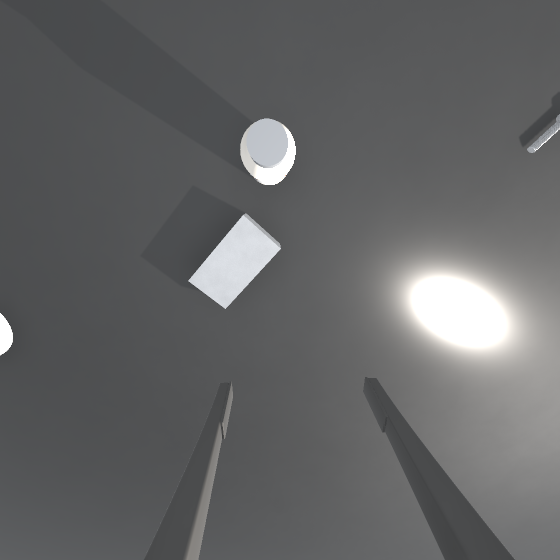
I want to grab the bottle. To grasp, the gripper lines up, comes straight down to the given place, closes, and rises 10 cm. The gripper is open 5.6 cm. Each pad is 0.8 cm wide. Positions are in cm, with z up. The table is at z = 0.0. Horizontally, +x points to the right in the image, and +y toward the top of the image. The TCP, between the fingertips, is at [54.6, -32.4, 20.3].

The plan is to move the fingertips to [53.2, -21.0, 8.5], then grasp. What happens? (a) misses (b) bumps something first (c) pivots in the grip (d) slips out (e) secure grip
e

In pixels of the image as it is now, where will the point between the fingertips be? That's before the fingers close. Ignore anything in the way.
[266, 142]

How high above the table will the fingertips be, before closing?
8.5 cm
